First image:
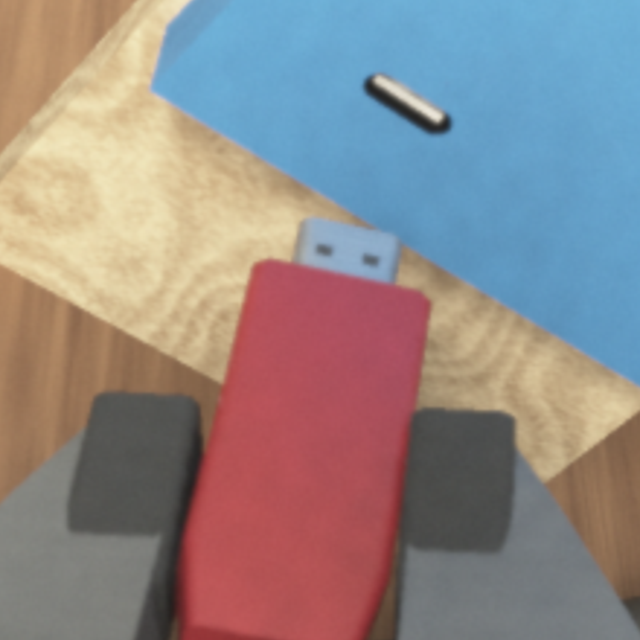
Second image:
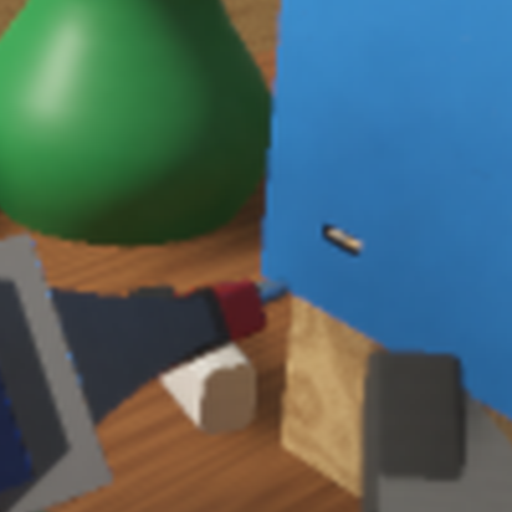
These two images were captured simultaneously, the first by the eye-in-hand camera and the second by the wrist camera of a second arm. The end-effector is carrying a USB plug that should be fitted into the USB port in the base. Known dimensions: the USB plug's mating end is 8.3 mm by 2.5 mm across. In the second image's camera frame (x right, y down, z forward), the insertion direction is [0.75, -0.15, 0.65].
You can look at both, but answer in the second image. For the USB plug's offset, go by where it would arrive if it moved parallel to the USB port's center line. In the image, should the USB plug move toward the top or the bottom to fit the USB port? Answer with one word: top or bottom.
top
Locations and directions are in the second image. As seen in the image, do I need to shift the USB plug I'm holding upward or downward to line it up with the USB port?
upward
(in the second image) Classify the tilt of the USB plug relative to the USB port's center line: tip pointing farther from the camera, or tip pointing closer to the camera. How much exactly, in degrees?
3° closer
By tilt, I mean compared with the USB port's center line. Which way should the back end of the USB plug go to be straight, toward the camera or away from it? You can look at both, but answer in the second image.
Toward the camera, by 3°.
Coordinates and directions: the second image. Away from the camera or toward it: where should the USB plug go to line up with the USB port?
Toward it
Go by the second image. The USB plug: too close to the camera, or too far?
Too far
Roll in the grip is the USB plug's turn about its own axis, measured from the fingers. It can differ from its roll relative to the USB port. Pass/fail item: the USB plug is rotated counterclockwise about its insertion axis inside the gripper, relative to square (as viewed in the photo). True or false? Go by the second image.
False
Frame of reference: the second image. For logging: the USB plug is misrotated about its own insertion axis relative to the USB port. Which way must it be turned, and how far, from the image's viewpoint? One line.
clockwise 27 degrees
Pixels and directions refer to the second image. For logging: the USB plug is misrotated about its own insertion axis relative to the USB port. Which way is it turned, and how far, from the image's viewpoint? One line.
counterclockwise 27 degrees
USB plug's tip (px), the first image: (351, 233)
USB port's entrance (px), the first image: (408, 104)
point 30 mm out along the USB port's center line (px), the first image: (382, 374)
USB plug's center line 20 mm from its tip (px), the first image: (309, 441)
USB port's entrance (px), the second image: (340, 239)
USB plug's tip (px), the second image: (274, 288)
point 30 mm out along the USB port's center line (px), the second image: (178, 287)
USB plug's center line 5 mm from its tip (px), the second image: (247, 300)
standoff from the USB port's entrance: 11.8 mm
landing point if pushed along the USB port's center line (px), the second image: (334, 270)
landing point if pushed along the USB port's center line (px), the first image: (363, 137)
